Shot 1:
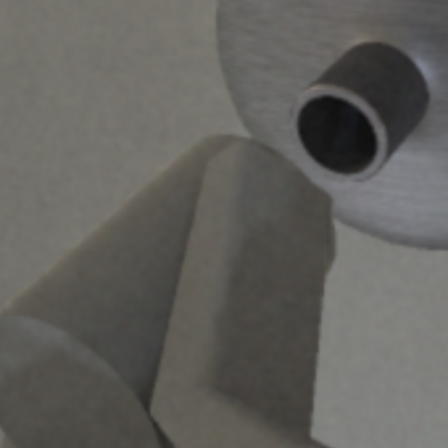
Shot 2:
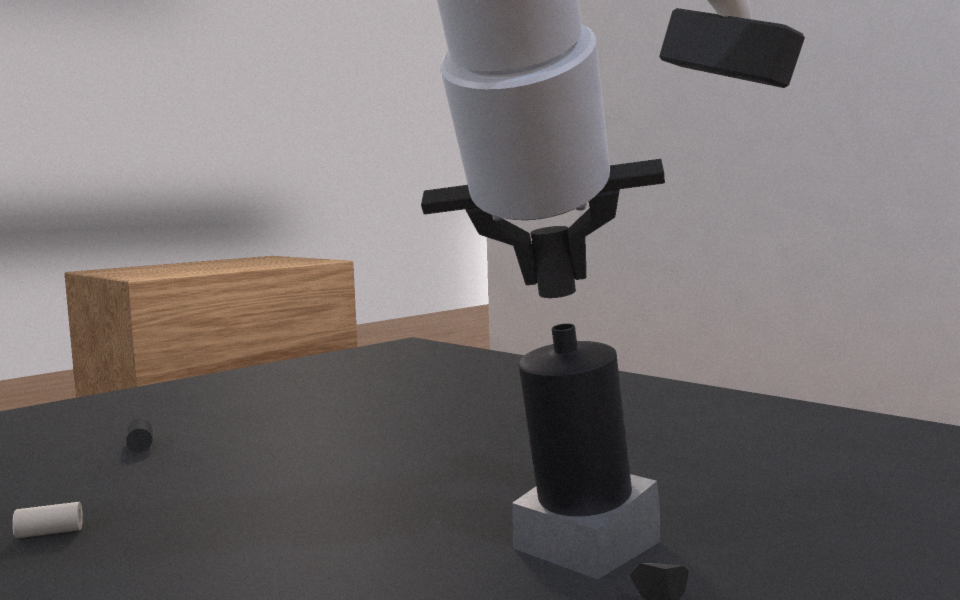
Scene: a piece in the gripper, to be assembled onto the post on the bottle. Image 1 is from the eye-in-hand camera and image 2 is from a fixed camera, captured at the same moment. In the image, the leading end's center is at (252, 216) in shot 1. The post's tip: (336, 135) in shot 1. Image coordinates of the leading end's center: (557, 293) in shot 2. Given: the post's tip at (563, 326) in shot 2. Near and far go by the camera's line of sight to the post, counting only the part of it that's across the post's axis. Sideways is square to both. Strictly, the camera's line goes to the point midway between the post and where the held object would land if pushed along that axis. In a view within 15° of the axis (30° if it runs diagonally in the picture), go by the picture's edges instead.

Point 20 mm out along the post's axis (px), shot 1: (241, 235)
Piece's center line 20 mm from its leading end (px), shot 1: (134, 338)
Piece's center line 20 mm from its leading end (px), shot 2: (552, 251)
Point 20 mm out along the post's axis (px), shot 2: (557, 286)
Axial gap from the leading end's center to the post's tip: 16.7 mm
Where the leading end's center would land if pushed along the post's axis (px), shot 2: (561, 326)
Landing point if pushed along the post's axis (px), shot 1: (330, 135)

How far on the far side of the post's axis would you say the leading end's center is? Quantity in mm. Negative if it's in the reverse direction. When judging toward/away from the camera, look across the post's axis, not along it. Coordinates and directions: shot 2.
0.4
